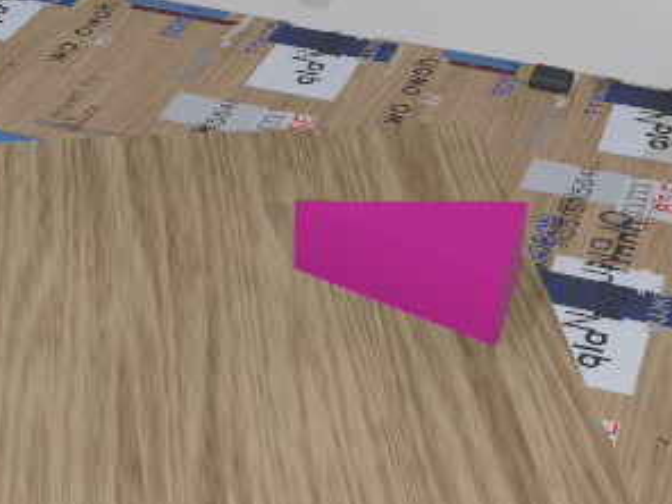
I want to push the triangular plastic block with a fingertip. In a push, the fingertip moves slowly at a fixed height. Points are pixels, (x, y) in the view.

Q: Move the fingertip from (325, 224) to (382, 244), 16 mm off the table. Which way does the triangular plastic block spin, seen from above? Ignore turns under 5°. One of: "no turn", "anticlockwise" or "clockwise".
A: anticlockwise
